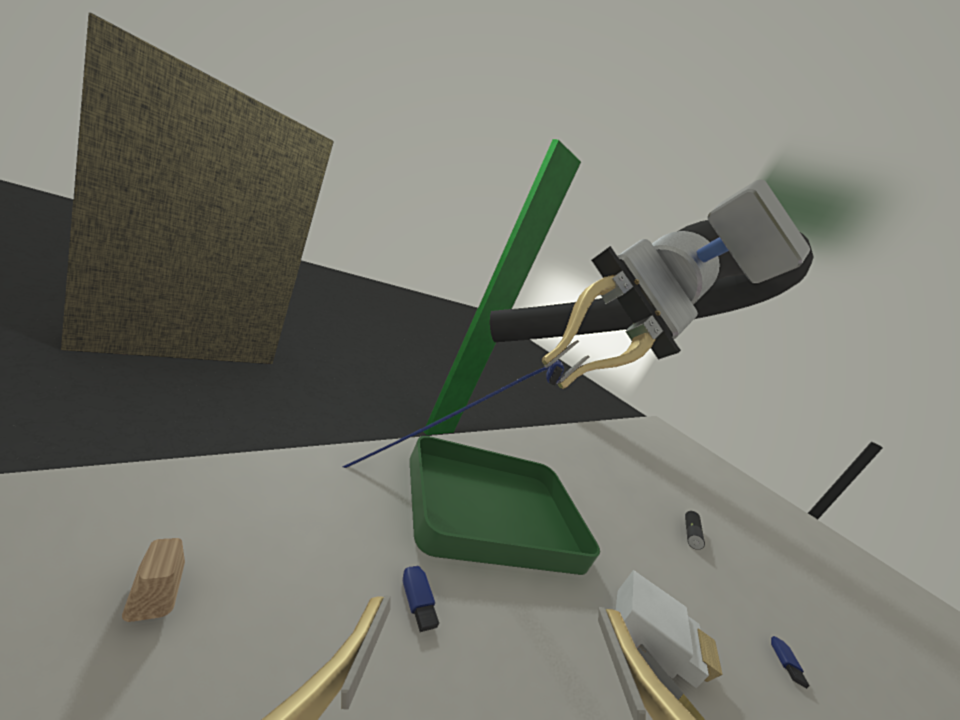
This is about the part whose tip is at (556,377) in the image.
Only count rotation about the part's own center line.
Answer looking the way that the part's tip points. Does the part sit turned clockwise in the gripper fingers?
yes
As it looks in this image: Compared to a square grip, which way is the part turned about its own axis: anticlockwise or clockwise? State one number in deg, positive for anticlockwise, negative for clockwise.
30
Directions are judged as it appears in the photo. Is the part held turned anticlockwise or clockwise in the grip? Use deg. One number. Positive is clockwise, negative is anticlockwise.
-30
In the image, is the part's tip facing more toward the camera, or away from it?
toward
